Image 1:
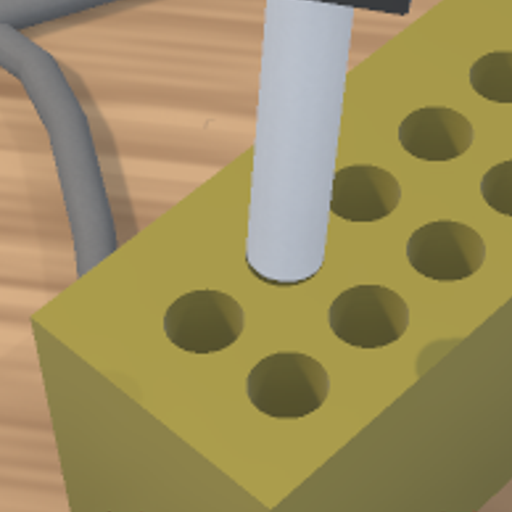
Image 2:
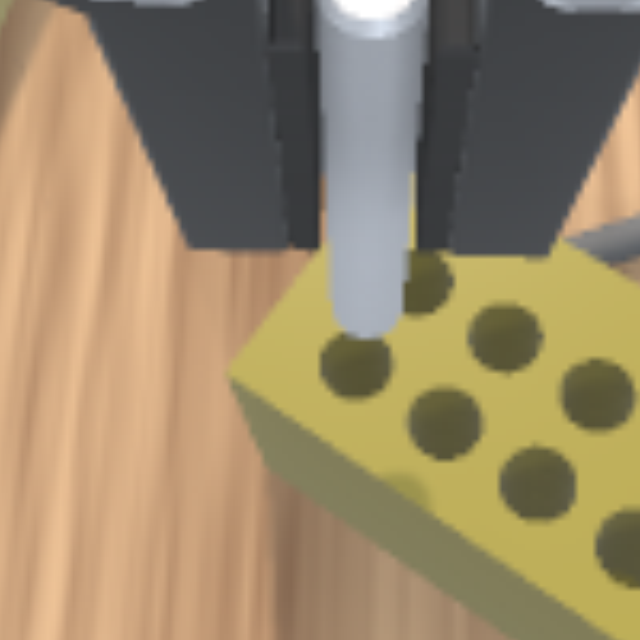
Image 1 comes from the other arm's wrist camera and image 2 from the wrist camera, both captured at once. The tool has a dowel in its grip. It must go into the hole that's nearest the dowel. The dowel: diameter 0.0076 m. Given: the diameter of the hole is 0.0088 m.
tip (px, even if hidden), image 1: (284, 258)
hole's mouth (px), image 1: (287, 384)
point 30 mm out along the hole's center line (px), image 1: (278, 193)
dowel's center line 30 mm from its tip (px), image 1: (308, 23)
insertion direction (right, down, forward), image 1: [0.03, 0.62, 0.78]
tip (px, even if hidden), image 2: (366, 306)
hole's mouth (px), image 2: (356, 364)
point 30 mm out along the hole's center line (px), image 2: (333, 262)
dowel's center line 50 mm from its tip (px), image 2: (370, 123)
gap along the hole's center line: 18 mm
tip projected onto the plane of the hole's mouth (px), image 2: (377, 362)
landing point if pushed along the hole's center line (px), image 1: (289, 366)
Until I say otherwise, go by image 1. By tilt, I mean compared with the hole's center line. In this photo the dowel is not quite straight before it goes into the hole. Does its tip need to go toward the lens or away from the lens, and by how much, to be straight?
Away from the lens, 3°
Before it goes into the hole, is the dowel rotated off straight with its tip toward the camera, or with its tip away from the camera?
It's rotated with its tip toward the camera.
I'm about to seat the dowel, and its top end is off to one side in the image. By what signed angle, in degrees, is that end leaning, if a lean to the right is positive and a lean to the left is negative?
6°
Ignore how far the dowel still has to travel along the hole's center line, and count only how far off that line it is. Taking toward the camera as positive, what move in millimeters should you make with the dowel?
2 mm
